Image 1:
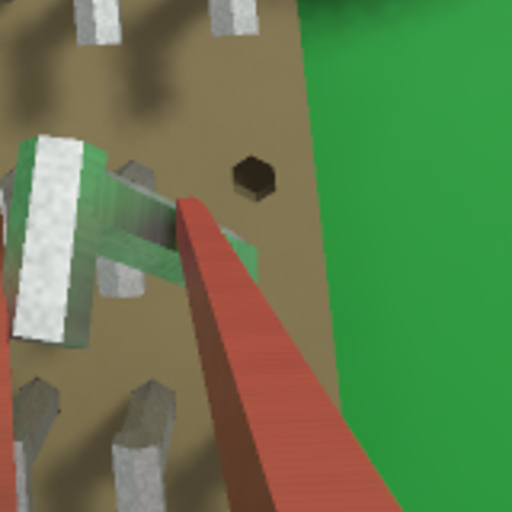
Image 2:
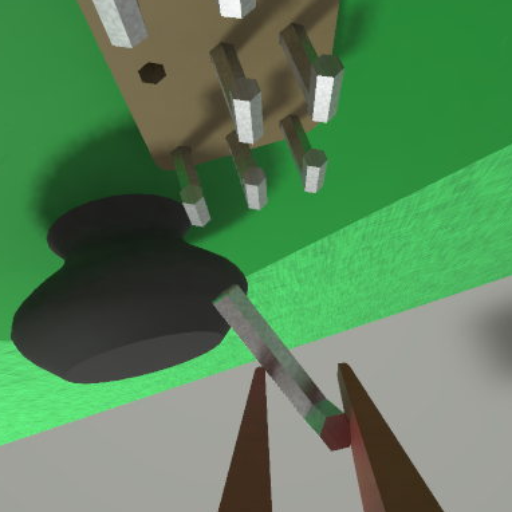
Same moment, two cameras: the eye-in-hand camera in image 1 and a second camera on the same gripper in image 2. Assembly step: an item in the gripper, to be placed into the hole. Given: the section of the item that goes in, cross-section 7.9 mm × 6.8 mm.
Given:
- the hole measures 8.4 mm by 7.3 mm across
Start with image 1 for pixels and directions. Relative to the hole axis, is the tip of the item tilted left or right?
right
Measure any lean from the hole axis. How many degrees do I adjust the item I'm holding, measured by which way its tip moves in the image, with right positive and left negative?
-23°
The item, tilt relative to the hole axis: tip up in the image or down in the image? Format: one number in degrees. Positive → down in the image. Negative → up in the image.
21
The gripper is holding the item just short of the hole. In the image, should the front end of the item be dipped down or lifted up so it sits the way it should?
up
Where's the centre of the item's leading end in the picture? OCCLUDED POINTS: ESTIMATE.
(230, 266)
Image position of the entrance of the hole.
(253, 179)
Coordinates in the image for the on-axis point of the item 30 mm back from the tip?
(89, 205)
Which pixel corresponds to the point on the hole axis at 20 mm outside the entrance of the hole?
(253, 199)
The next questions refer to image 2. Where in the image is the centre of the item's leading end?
(223, 292)
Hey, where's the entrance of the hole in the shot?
(152, 73)
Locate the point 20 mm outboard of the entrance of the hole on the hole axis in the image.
(167, 127)
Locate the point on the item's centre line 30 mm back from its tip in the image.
(304, 395)
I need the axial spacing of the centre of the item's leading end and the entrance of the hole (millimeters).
68 mm
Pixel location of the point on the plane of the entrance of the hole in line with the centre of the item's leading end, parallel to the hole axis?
(161, 74)
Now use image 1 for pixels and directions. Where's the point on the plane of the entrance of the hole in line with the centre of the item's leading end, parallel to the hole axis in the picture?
(239, 172)
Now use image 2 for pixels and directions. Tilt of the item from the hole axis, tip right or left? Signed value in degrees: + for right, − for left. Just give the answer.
-22
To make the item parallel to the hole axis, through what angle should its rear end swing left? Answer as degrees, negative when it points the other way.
22
